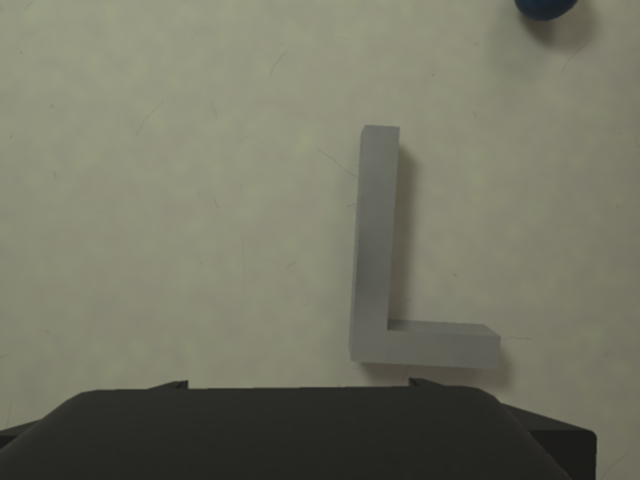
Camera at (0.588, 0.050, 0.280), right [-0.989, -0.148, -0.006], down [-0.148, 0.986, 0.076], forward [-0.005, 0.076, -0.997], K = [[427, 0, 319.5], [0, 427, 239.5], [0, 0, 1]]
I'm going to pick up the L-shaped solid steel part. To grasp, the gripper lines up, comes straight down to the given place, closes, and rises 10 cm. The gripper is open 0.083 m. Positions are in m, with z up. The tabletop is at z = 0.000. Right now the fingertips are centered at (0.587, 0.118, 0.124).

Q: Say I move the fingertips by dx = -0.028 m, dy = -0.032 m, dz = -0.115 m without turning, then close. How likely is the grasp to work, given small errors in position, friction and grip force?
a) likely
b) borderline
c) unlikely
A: a
